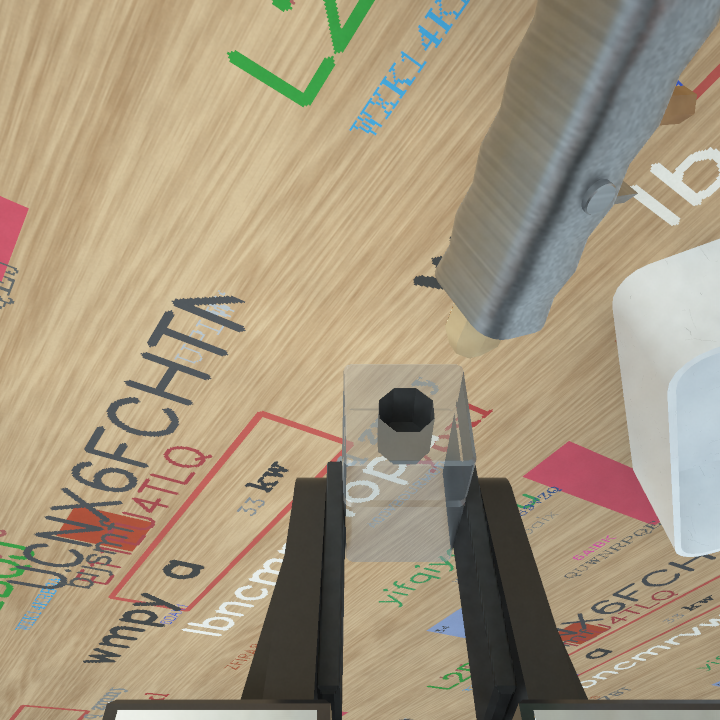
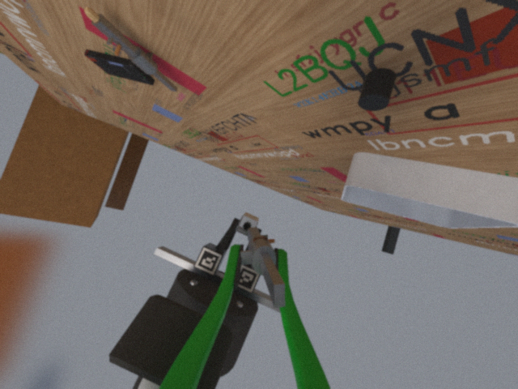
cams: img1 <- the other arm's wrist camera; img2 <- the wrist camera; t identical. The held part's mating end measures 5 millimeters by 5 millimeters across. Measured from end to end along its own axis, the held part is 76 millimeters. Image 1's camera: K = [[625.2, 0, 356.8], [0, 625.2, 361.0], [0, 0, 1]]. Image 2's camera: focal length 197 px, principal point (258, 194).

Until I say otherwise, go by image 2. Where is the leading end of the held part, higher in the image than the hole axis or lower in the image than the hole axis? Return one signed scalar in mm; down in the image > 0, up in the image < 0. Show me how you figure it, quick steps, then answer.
Leading end at (251, 232), hole at (246, 226)
Gap along the axis ≈ 10.0 mm
Pushed straight in, it lands at (252, 229)
Its miss has a component of 2.9 px down in the image
Scale that way ≈ 1.34 px/mm
Offset = 2.9 / 1.34 = 2.2 mm
Answer: 2.2
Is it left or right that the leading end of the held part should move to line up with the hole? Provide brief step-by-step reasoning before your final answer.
Leading end at (251, 232), hole at (246, 226)
Gap along the axis ≈ 10.0 mm
Pushed straight in, it lands at (252, 229)
Its miss has a component of 5.9 px right
Scale that way ≈ 1.34 px/mm
Offset = 5.9 / 1.34 = 4.4 mm
Answer: Left
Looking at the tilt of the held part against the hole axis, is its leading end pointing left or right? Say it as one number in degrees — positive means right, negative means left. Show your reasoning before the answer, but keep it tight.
Leading end at (251, 232)
50 mm back along its center line: (264, 261)
If it were straight, that would be at (244, 255)
The difference has a component of 20.1 px right
At about 2.26 px/mm, that's 20.1 / 2.26 = 8.9 mm
Its back end leans asin(8.9 / 50) = 10° that way, so its leading end points left
Answer: -10
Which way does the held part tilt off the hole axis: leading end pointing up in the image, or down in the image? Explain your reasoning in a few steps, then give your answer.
Leading end at (251, 232)
50 mm back along its center line: (264, 261)
If it were straight, that would be at (244, 255)
The difference has a component of 7.0 px down in the image
At about 2.26 px/mm, that's 7.0 / 2.26 = 3.1 mm
Its back end leans asin(3.1 / 50) = 4° that way, so its leading end points up in the image
Answer: Up
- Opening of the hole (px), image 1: (406, 409)
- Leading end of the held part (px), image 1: (466, 345)
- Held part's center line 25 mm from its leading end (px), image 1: (590, 75)
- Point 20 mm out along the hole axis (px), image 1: (421, 258)
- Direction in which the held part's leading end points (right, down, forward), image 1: [-0.19, 0.66, 0.73]
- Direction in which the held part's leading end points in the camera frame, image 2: [-0.15, -0.07, 0.99]
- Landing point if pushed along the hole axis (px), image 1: (453, 410)
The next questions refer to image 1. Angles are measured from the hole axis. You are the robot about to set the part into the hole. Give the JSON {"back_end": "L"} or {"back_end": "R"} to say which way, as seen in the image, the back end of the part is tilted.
{"back_end": "R"}
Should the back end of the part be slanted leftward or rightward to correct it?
It should be slanted leftward.
